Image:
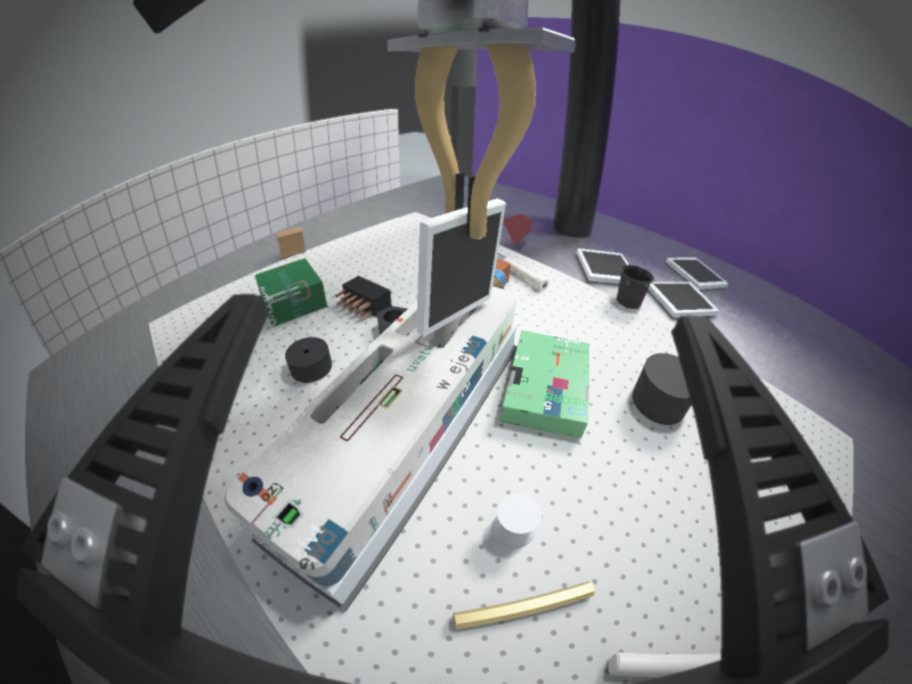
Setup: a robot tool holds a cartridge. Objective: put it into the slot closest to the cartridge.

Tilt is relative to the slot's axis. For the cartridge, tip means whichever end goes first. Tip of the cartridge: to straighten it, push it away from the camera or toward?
Toward
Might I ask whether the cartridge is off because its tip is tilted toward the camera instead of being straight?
No
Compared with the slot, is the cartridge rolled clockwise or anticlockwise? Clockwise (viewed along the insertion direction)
clockwise
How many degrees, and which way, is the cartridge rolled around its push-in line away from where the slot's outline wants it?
17° clockwise.
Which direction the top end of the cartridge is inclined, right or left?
It is inclined to the right.
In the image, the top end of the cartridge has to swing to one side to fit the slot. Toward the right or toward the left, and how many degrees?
Toward the left, 3°
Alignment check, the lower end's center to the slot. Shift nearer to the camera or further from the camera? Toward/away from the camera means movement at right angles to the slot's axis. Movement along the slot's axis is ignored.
further
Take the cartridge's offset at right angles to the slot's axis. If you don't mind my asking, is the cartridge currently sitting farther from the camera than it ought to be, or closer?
closer
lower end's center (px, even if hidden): (456, 314)
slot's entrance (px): (459, 317)
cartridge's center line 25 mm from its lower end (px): (459, 277)
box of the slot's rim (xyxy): [426, 292, 486, 348]
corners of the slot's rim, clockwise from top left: (472, 292), (486, 296), (442, 348), (426, 343)
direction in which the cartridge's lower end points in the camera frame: [-0.08, 0.75, 0.66]
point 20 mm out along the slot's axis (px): (460, 288)
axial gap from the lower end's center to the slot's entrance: 5 mm
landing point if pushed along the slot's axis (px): (455, 321)
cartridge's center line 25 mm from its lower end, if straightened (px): (457, 277)
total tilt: 4°
